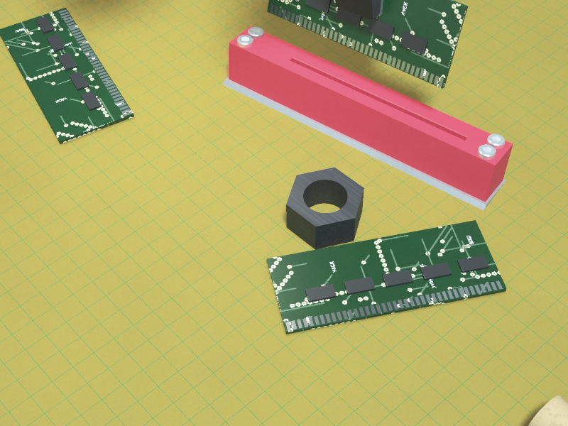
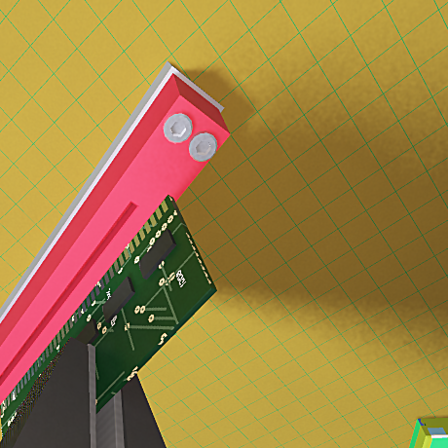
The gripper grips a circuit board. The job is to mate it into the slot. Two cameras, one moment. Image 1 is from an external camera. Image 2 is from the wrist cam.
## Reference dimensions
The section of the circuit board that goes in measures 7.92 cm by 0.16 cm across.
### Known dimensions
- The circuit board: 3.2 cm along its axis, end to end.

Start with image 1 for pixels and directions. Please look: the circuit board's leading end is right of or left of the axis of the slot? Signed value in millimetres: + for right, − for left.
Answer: -11.2
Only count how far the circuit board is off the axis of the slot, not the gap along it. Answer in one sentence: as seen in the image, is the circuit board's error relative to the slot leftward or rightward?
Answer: Its error is leftward.
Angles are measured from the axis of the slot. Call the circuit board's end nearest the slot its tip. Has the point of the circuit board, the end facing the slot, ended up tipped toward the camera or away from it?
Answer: Toward the camera
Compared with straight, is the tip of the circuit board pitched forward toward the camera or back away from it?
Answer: The tip is pitched forward toward the camera.
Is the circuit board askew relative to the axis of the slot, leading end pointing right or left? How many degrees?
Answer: left, 5°
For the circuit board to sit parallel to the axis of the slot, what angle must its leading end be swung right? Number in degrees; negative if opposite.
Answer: 5
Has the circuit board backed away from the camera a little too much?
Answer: Yes
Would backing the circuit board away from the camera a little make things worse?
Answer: Yes
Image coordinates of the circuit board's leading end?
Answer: (352, 48)
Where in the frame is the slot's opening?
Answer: (375, 96)
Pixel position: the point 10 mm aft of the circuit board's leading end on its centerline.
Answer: (357, 24)
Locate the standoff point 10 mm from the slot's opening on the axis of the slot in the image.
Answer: (378, 76)
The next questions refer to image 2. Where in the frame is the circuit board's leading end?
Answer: (73, 316)
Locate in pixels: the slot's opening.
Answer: (54, 310)
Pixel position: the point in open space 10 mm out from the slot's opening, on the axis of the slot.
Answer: (51, 331)
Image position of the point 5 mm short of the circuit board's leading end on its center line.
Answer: (75, 330)
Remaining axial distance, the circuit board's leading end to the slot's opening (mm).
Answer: 17.5 mm
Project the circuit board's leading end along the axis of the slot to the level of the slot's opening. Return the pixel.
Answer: (76, 280)
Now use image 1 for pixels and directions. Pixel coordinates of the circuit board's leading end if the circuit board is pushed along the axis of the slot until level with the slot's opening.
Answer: (347, 84)
